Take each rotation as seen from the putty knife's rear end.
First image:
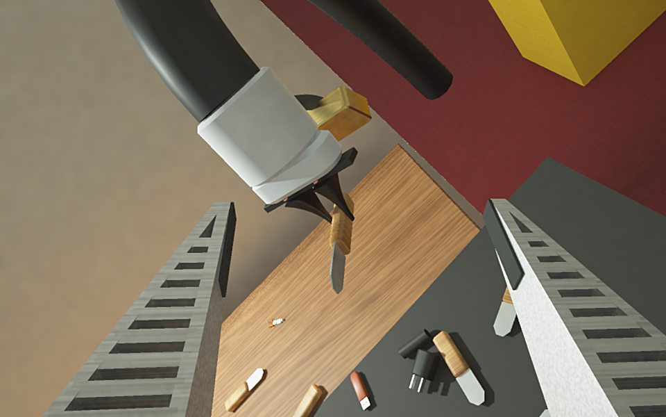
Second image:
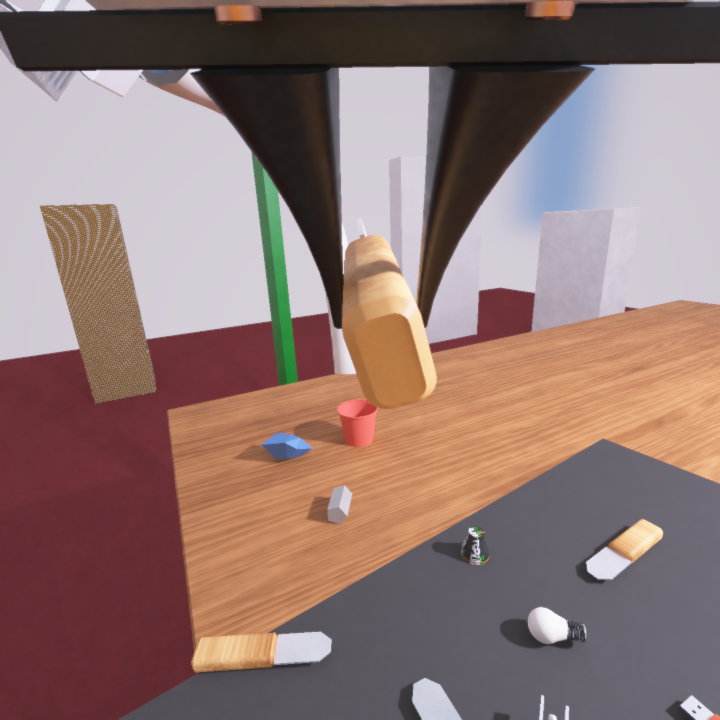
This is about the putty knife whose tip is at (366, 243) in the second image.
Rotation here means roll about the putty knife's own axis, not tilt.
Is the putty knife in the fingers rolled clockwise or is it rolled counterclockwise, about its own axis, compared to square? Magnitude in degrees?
counterclockwise, 16.9°
